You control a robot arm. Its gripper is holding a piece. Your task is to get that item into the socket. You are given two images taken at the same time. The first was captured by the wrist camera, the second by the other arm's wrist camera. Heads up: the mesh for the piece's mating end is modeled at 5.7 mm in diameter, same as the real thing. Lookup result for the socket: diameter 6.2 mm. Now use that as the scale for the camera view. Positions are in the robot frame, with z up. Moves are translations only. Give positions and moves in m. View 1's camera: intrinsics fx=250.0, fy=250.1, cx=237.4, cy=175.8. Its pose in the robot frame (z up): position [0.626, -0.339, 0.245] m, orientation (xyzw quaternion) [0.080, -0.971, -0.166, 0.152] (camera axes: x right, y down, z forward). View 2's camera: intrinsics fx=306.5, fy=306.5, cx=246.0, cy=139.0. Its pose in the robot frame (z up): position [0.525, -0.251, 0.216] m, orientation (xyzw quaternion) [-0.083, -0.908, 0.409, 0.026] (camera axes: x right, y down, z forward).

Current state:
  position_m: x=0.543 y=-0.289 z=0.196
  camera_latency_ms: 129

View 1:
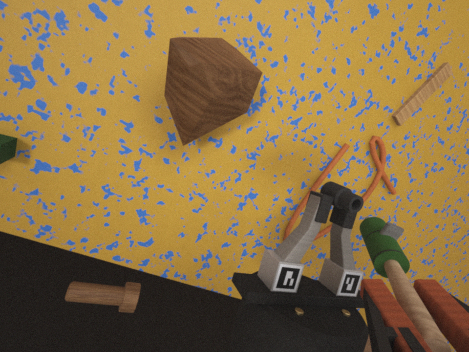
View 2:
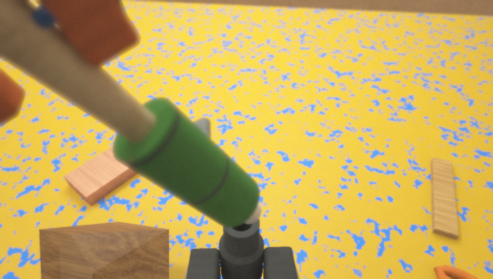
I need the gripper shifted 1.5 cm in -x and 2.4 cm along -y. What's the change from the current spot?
x=-0.015 y=-0.024 z=0.000
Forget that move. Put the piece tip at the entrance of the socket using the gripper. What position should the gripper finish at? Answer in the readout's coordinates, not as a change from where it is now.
x=0.545 y=-0.293 z=0.186
